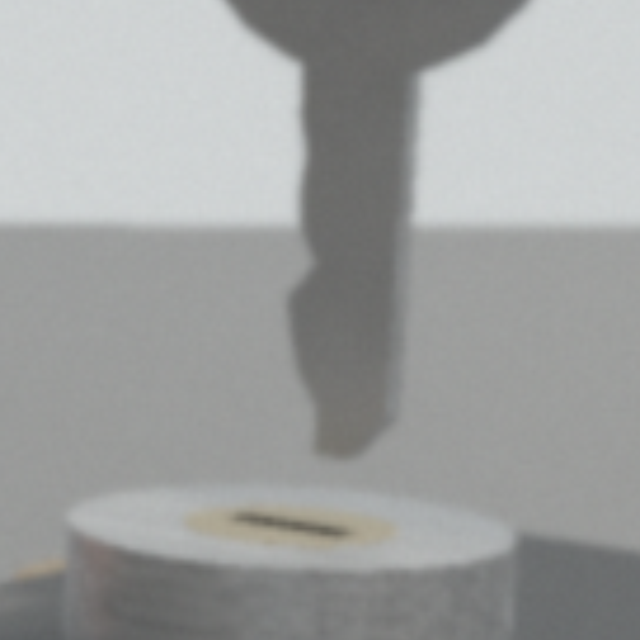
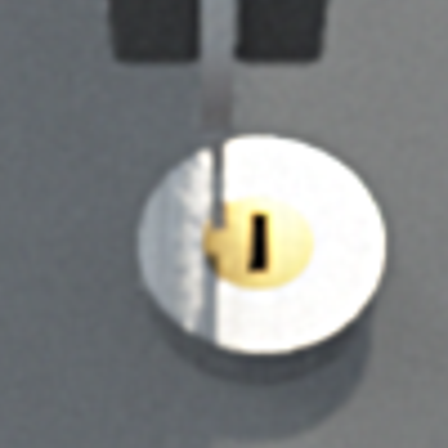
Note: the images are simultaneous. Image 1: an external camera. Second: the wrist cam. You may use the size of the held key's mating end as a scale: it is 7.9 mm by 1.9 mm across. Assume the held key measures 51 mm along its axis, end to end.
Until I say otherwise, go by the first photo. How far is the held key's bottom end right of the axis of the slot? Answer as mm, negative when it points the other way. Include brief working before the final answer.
Tip at (336, 455), slot at (290, 525)
Gap along the axis ≈ 4.0 mm
Pushed straight in, it lands at (333, 516)
Its miss has a component of 42.3 px right
Scale that way ≈ 15.51 px/mm
Offset = 42.3 / 15.51 = 2.7 mm
Answer: 2.7
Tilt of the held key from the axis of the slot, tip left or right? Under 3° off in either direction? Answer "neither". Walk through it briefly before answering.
Tip at (336, 455)
20 mm back along its center line: (355, 148)
If it were straight, that would be at (351, 148)
The difference has a component of 4.7 px right
At about 15.64 px/mm, that's 4.7 / 15.64 = 0.3 mm
Its top leans asin(0.3 / 20) = 1° that way, so its tip points left
Answer: neither
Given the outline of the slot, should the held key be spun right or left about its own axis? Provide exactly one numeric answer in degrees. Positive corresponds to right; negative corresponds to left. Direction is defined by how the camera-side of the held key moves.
-3
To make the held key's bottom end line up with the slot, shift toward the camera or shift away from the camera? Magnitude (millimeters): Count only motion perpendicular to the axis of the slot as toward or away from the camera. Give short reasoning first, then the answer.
The first photo: tip at (336, 455), slot at (290, 525)
The second photo: tip at (217, 221), slot at (259, 242)
Let g be the gap along the axis, d the offset away from the first photo's camera, and s the offset to the right in the first photo
s ≈ 2.7 mm
In the first photo it looks 4.7 mm out along the axis: 0.98 g + 0.18 d = 4.7
In the second photo it looks -5.0 mm across the axis (right is positive): -0.84 d - 0.53 s = -5.0
Solving: g = 4.0 mm, d = 4.2 mm
Answer: Toward, 4.2 mm
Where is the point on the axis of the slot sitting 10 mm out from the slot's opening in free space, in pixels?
(297, 371)
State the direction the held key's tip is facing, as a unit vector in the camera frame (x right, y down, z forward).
[-0.04, 0.98, 0.17]
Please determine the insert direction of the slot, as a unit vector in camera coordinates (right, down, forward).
[-0.03, 0.99, 0.16]
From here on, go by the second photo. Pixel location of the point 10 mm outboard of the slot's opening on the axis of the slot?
(261, 194)
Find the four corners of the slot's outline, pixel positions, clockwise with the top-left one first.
(249, 210), (272, 211), (269, 274), (247, 273)
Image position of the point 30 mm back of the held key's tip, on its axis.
(217, 47)
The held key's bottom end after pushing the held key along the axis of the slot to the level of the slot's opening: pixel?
(217, 240)
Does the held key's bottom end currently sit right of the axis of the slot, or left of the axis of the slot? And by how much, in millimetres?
Left, 5.0 mm
